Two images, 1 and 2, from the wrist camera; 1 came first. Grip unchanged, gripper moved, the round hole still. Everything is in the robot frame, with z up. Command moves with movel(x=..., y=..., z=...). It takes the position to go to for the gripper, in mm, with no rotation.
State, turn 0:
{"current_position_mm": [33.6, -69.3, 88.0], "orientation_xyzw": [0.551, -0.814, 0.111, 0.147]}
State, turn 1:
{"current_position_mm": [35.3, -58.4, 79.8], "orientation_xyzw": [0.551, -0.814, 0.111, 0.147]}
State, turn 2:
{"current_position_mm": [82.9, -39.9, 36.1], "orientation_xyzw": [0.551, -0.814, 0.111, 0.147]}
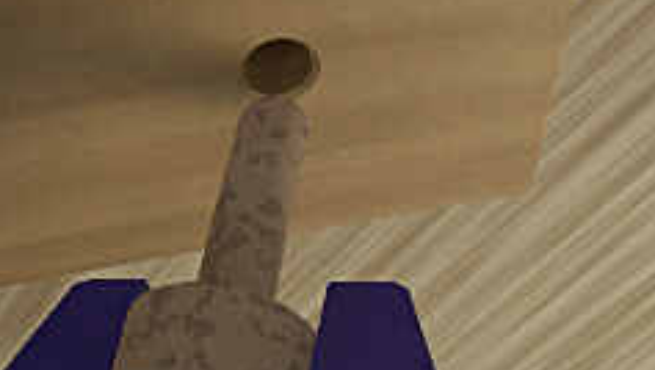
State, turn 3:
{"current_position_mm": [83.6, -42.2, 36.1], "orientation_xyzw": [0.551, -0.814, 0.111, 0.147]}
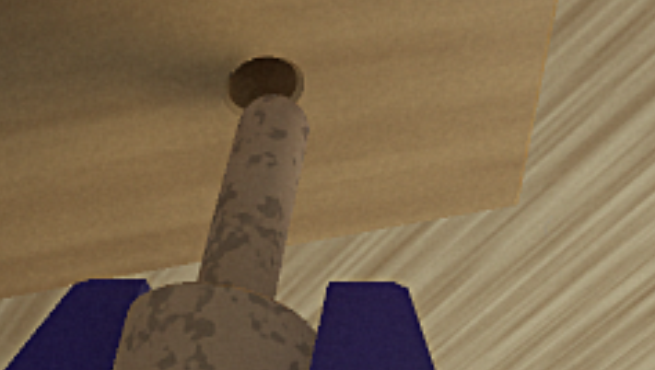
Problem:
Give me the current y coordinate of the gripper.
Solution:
-42.2
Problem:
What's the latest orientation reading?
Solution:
[0.551, -0.814, 0.111, 0.147]
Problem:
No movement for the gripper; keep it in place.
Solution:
movel(x=83.6, y=-42.2, z=36.1)
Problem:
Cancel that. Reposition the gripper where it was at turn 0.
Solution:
movel(x=33.6, y=-69.3, z=88.0)
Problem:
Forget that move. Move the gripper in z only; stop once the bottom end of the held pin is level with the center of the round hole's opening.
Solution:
movel(x=83.6, y=-42.2, z=33.3)
